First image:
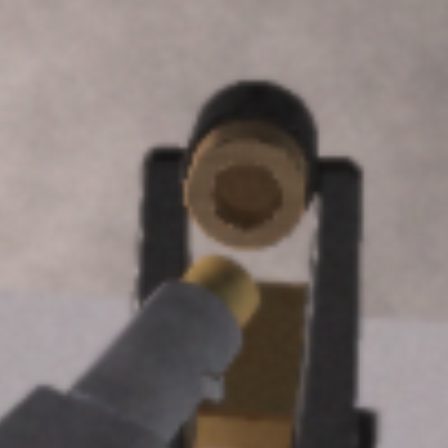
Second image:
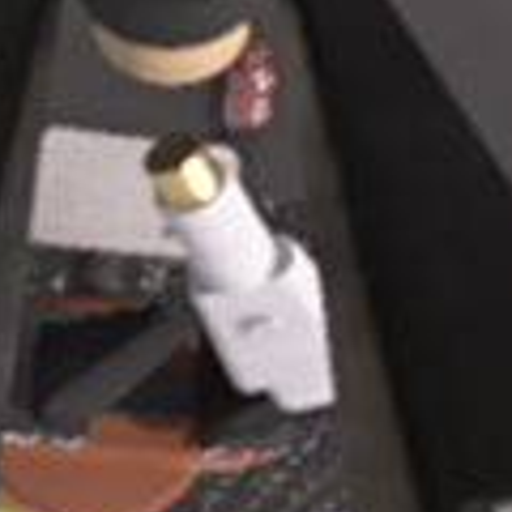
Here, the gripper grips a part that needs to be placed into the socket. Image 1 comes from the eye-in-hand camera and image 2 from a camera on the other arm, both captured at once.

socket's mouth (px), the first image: (245,196)
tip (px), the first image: (227,283)
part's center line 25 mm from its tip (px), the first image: (103,434)
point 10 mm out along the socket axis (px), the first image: (240,224)
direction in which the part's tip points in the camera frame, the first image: [0.61, -0.57, 0.56]
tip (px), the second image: (170,152)
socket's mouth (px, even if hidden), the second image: (170,23)
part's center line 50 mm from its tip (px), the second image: (298,354)
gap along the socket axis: 31 mm
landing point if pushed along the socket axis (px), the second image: (170,11)
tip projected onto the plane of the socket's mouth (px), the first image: (246,184)
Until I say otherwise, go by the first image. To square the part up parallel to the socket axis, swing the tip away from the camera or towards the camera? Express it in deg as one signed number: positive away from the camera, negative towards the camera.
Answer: 20
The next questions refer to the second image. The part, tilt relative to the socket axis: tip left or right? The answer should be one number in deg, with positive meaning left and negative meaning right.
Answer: 24
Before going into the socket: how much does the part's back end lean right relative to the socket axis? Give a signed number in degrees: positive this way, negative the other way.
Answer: 24
